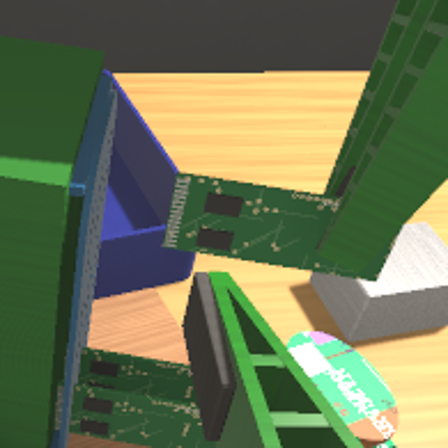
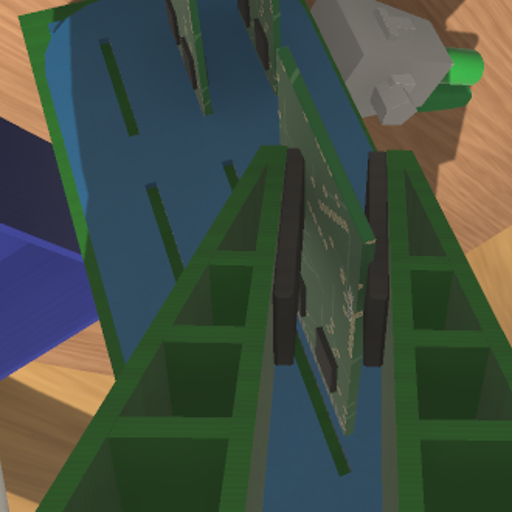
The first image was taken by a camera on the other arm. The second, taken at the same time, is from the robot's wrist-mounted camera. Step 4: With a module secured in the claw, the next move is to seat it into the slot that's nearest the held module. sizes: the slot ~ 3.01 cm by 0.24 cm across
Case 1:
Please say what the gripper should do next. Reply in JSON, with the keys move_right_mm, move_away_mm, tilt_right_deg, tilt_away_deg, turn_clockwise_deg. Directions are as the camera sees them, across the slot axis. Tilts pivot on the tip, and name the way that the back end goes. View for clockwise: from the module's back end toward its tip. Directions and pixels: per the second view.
{"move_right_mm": 0.0, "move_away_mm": 0.1, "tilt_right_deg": 0, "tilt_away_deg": 0, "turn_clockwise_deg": 0}

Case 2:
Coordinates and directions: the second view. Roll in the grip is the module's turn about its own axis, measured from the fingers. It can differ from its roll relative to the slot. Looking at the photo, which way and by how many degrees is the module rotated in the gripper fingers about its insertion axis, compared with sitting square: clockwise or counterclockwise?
counterclockwise, 23°

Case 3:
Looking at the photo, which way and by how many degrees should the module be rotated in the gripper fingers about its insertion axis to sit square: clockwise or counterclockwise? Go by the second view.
clockwise, 23°
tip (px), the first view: (169, 210)
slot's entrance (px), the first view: (99, 199)
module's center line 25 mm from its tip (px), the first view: (251, 223)
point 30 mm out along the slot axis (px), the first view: (196, 215)
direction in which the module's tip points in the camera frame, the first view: [-0.98, -0.16, 0.06]
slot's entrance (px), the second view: (317, 400)
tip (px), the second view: (318, 357)
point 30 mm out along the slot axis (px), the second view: (318, 337)
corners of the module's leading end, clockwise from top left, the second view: (286, 287), (294, 284), (353, 433), (344, 437)
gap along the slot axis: 22 mm
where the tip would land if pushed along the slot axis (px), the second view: (317, 400)
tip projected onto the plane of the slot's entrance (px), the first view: (99, 199)

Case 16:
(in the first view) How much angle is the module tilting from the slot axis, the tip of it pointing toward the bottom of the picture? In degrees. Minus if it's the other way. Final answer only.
0
